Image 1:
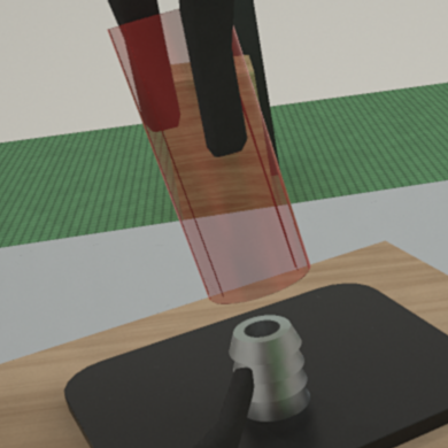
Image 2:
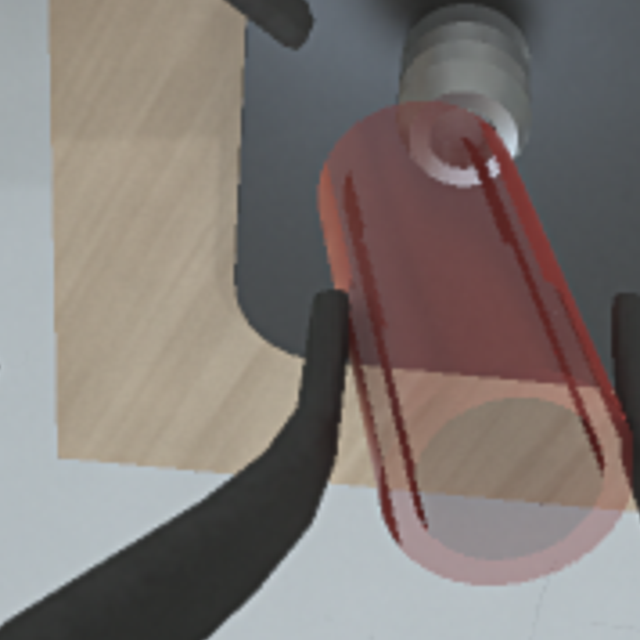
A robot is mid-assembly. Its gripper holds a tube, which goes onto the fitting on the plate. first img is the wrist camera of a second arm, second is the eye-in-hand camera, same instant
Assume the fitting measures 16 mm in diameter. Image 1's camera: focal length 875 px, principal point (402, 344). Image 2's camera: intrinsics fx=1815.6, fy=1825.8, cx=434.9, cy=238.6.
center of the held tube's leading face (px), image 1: (260, 281)
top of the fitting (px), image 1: (262, 328)
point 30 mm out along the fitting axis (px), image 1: (238, 197)
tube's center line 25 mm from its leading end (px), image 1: (219, 165)
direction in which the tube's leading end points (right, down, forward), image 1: [0.25, 0.88, 0.39]
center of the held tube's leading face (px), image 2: (417, 192)
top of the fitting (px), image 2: (463, 139)
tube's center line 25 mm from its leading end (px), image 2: (453, 307)
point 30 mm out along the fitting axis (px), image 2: (459, 287)
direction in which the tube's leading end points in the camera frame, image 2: [-0.15, -0.47, 0.87]
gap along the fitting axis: 13.1 mm
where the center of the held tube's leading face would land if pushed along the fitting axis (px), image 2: (421, 132)
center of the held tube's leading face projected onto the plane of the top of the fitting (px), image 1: (270, 337)

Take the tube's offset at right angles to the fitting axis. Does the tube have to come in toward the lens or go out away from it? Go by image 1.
out

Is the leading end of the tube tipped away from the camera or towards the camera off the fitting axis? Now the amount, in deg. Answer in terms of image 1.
7° towards

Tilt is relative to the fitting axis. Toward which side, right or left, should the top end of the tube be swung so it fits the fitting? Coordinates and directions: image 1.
right

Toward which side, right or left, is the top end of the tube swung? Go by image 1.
left

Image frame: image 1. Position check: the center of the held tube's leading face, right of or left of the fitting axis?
right

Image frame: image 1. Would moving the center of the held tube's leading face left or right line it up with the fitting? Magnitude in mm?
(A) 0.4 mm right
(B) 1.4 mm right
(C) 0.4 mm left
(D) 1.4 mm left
D
